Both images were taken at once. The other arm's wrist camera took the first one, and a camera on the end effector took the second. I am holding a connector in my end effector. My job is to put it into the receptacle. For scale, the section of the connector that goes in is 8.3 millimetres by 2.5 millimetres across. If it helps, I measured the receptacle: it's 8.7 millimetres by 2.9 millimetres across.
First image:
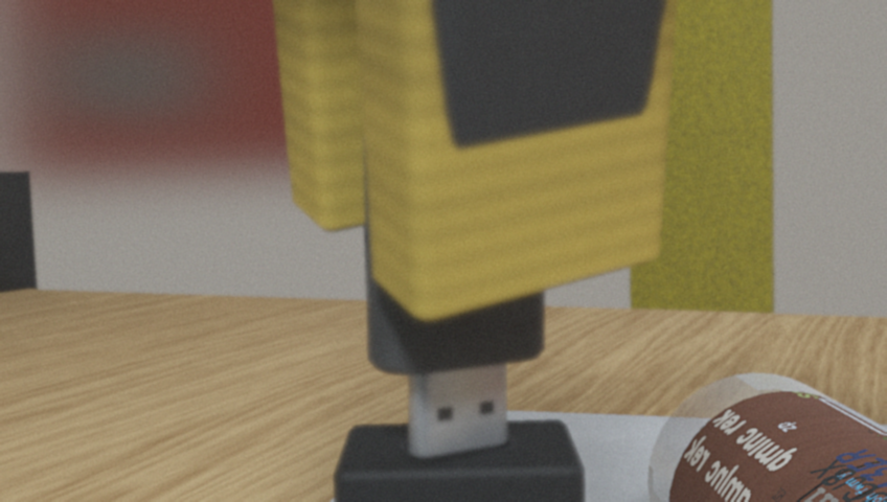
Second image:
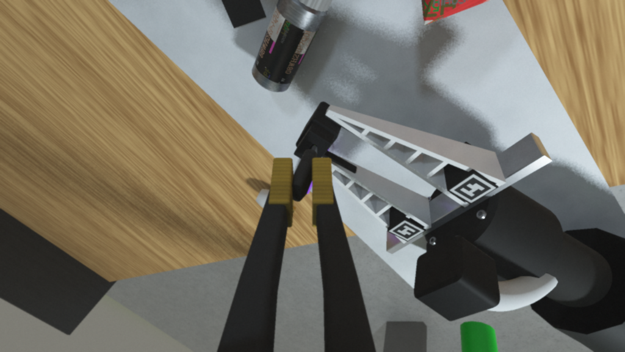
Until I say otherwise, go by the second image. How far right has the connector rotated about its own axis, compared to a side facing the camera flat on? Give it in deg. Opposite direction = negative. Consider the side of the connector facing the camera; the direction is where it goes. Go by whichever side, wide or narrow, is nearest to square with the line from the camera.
-17
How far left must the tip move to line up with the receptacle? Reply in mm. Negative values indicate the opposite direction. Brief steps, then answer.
Tip at [314, 152], receptacle at [311, 149]
Gap along the axis ≈ 0.2 mm
Pushed straight in, it lands at [314, 151]
Its miss has a component of 3.6 px right
Scale that way ≈ 2.0 px/mm
Offset = 3.6 / 2.0 = 1.8 mm
Answer: 1.8
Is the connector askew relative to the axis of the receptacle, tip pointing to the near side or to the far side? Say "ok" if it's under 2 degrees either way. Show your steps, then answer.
Tip at [314, 152]
30 mm back along its center line: [296, 192]
If it were straight, that would be at [296, 193]
The difference has a component of 0.9 px to the near side
At about 1.53 px/mm, that's 0.9 / 1.53 = 0.6 mm
Its tail end leans asin(0.6 / 30) = 1° that way, so its tip points to the far side
Answer: ok
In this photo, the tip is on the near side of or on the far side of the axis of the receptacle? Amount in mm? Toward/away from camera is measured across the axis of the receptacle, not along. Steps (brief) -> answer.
The second image: tip at [314, 152], receptacle at [311, 149]
The first image: tip at [458, 448], receptacle at [458, 443]
Let g be the gap along the axis, d the offset away from the second image's camera, and s the offset to the right in the second image
s ≈ 1.8 mm
In the second image it looks 0.3 mm out along the axis: 0.65 g + 0.76 d - 0.01 s = 0.3
In the first image it looks -0.3 mm out along the axis: 0.95 g - 0.05 d - 0.3 s = -0.3
Solving: g = 0.3 mm, d = 0.2 mm
Answer: far side, 0.2 mm
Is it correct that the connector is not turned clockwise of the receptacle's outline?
Yes
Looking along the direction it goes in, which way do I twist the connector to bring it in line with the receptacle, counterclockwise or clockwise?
Twist it 27° clockwise.
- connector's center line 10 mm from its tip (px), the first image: [457, 322]
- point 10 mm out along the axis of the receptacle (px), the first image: [454, 320]
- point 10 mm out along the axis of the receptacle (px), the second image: [305, 162]
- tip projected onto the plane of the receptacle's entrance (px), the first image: [458, 451]
